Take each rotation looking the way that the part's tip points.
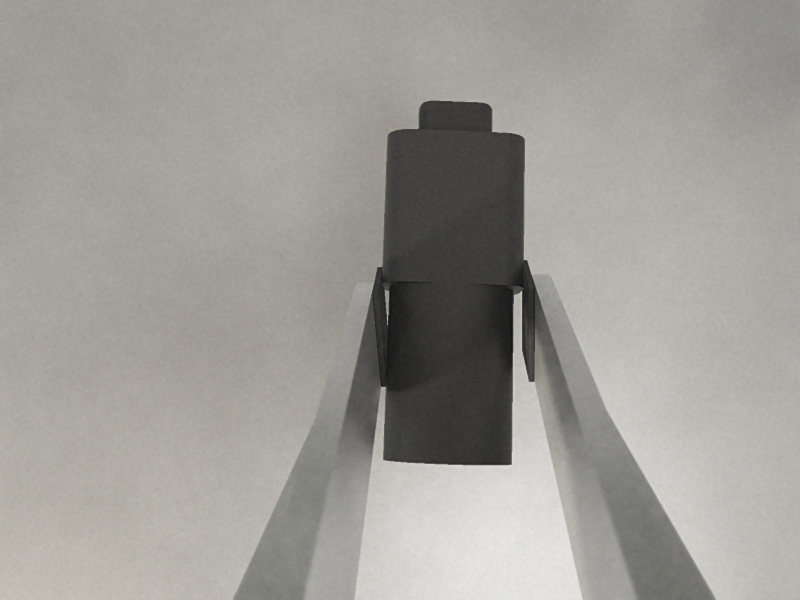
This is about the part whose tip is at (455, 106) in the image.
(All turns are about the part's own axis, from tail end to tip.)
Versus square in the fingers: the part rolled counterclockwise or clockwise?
Clockwise
